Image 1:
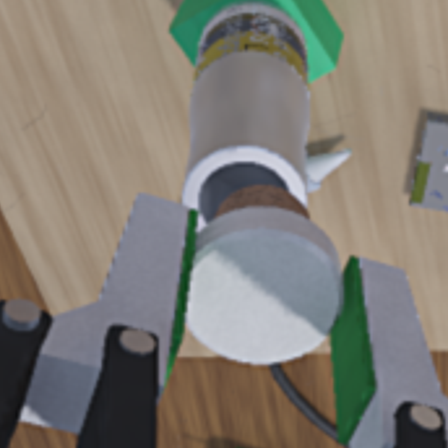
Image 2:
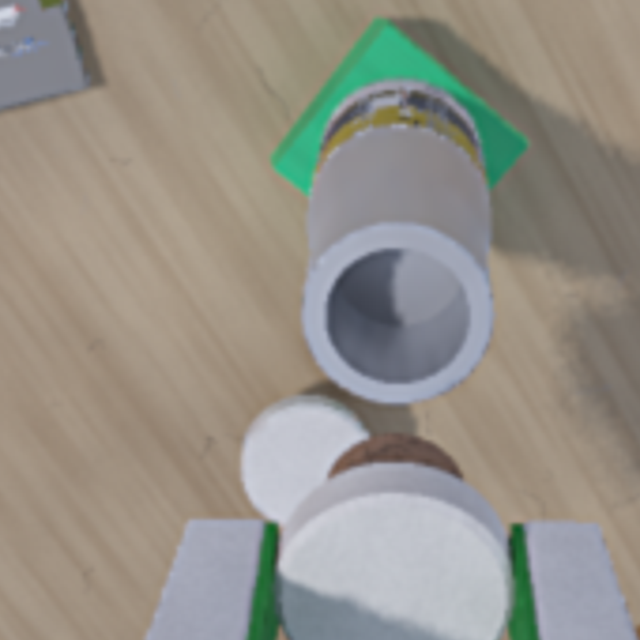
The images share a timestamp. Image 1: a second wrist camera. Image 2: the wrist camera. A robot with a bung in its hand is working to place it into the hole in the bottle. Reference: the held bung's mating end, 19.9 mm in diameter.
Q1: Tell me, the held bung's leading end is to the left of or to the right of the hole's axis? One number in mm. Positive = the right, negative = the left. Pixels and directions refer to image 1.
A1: 4

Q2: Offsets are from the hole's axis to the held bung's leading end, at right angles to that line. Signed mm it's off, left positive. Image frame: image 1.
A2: -4 mm

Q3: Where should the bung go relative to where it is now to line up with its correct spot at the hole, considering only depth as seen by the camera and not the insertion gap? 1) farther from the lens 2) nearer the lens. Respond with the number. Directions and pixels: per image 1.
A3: 1
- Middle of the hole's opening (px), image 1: (245, 202)
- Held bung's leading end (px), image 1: (262, 227)
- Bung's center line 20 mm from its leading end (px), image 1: (261, 289)
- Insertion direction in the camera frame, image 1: [-0.02, -0.53, 0.85]
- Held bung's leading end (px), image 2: (395, 496)
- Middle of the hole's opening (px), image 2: (397, 317)
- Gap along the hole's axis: 29 mm
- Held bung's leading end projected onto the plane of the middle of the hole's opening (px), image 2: (397, 401)
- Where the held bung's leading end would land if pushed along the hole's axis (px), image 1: (264, 152)
